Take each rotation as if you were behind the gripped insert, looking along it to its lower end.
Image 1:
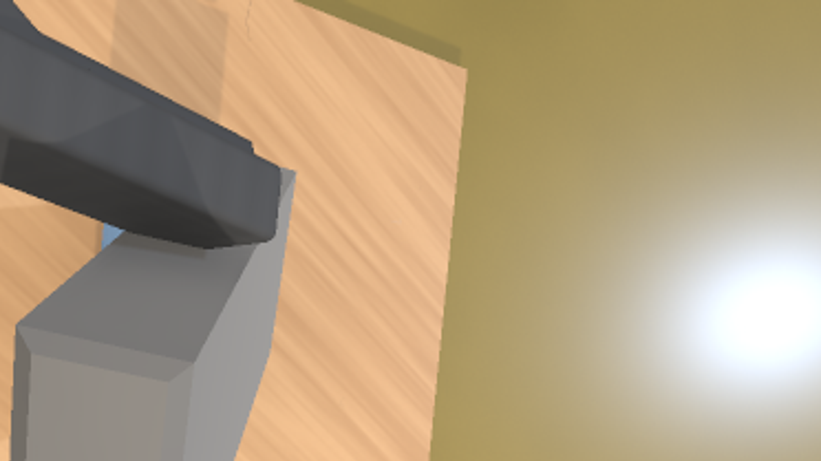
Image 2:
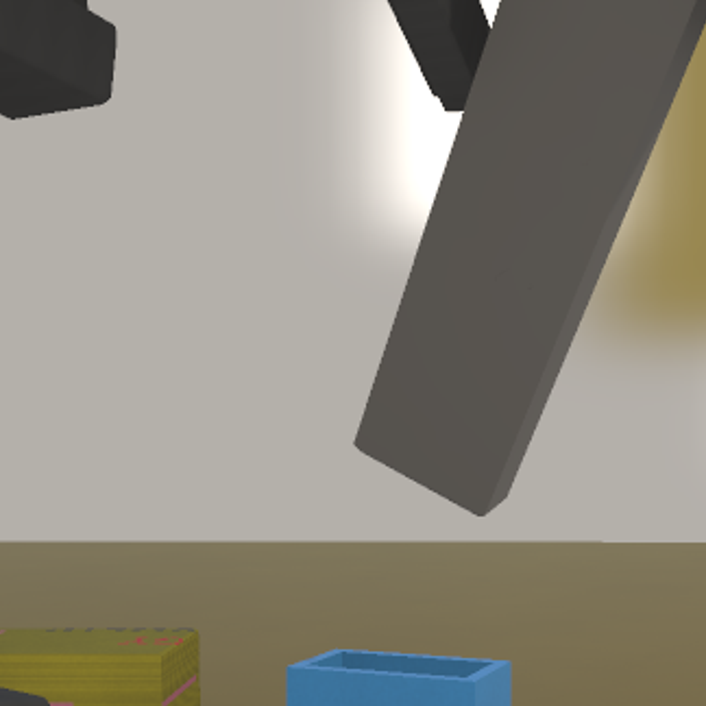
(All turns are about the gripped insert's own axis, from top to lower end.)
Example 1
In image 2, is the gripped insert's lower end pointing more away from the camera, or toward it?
Away
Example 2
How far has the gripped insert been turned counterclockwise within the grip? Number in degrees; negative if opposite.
-4
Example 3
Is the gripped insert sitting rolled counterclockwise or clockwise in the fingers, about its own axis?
Clockwise
